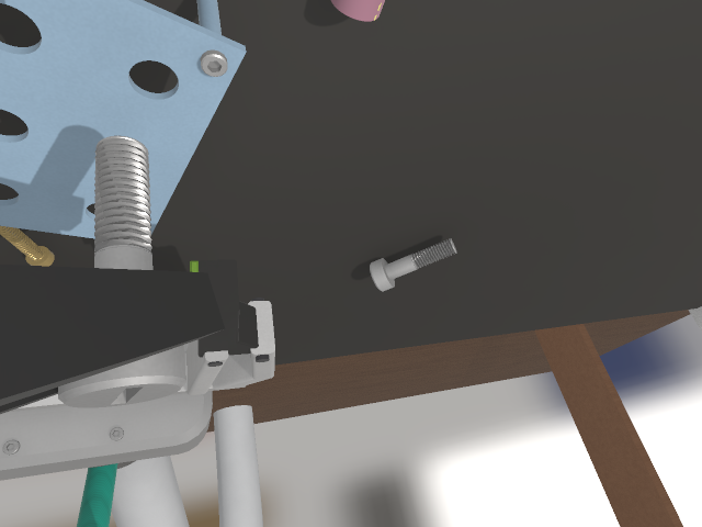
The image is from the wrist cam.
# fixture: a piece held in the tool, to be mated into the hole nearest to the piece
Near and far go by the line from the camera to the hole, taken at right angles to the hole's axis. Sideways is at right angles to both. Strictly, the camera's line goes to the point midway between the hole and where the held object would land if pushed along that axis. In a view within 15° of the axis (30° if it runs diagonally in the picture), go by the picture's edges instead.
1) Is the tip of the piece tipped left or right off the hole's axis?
left

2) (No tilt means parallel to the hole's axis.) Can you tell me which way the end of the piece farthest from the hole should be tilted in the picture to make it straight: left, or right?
Left

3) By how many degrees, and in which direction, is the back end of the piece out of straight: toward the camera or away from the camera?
5°, away from the camera

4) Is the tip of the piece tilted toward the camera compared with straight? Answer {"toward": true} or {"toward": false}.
{"toward": true}

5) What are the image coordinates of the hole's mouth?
(154, 80)

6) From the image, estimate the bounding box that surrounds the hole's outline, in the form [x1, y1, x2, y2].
[128, 60, 178, 99]

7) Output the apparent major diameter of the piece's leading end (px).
52

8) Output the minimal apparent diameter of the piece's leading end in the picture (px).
29

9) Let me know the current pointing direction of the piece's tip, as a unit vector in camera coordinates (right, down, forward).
[-0.20, -0.91, 0.37]

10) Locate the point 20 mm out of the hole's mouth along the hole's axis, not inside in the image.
(155, 144)

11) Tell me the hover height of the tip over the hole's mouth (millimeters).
21

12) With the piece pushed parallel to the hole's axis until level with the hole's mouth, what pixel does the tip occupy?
(124, 83)

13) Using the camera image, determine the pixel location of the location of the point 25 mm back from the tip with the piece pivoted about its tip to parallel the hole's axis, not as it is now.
(119, 252)
